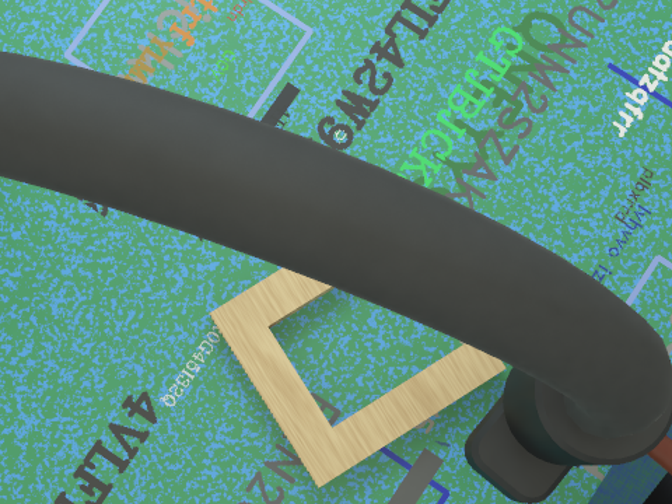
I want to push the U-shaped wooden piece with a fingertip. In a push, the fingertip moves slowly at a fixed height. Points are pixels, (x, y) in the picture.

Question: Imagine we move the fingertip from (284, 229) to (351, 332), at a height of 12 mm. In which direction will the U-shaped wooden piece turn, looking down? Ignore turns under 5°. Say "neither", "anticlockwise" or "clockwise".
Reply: clockwise
